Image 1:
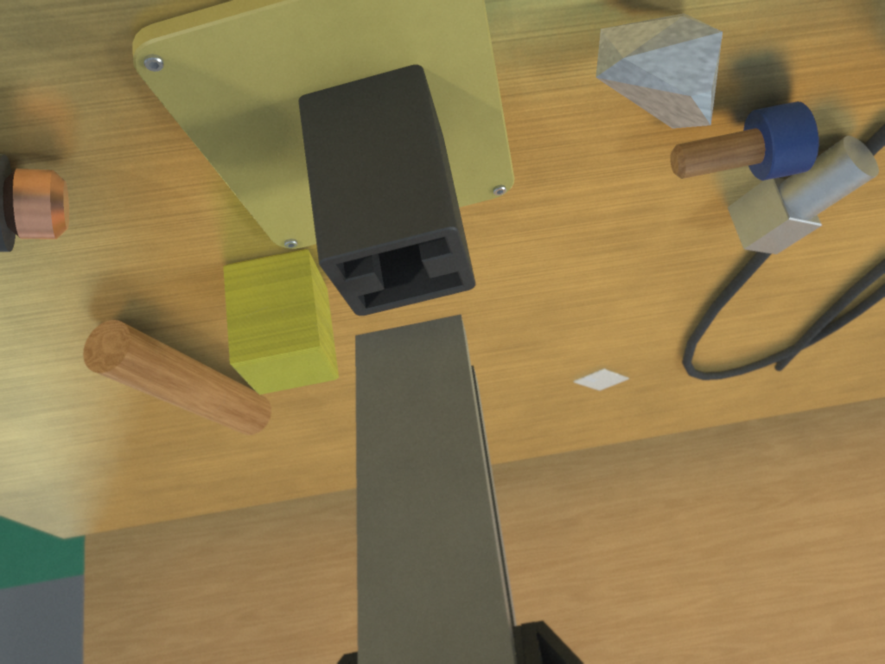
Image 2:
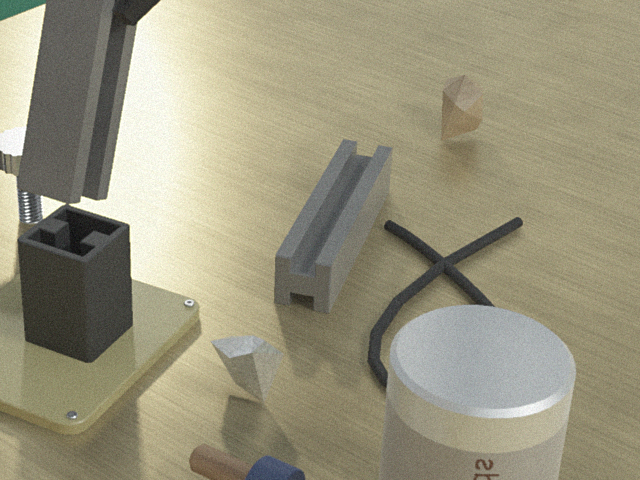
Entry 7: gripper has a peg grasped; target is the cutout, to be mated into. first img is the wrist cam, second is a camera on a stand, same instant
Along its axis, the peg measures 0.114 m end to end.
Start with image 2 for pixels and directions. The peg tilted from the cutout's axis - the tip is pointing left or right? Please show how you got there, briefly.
Tip at (62, 194)
50 mm back along its center line: (83, 67)
If it were straight, that would be at (55, 77)
The difference has a component of 28.6 px right
At about 2.71 px/mm, that's 28.6 / 2.71 = 10.6 mm
Its tail end leans asin(10.6 / 50) = 12° that way, so its tip points left
=> Left

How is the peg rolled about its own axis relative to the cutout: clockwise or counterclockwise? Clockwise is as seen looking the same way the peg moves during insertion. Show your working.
Across its tip, its midline runs from (37, 186) to (87, 202)
Matched to the cutout, that would run from (36, 186) to (88, 202)
So it's rolled about 2° clockwise
=> Clockwise

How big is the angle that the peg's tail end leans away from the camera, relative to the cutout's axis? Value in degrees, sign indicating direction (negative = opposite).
+18

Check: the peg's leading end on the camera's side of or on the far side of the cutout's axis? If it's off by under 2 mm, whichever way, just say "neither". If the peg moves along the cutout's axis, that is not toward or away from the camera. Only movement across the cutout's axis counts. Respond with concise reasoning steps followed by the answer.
Image 2: tip at (62, 194), cutout at (74, 231)
Image 1: tip at (419, 358), cutout at (402, 276)
Let g be the gap along the axis, d the offset away from image 2's camera, and s the offset to the right in image 2
s ≈ -3.9 mm
In image 2 it looks 14.6 mm out along the axis: 0.85 g + 0.52 d = 14.6
In image 1 it looks 20.4 mm out along the axis: 0.88 g - 0.34 d - 0.34 s = 20.4
Solving: g = 19.9 mm, d = -4.5 mm
=> Camera's side
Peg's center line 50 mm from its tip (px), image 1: (435, 542)
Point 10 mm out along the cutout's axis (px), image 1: (409, 312)
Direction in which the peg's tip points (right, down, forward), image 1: [-0.09, -0.70, 0.71]
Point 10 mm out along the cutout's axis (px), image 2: (73, 210)
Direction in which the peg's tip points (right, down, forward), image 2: [-0.20, 0.96, 0.20]
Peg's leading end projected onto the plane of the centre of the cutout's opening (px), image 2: (64, 238)
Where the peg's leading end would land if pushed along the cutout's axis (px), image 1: (406, 287)

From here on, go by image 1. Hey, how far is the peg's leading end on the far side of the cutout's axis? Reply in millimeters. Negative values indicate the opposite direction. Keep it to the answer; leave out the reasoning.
+6.0

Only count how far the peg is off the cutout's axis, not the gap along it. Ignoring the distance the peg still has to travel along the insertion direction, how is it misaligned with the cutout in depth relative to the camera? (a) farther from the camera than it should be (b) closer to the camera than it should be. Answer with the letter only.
a

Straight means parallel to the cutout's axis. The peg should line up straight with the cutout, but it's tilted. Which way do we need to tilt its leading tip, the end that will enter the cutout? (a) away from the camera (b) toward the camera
b

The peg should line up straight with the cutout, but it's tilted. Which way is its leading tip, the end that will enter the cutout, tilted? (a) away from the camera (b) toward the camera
a
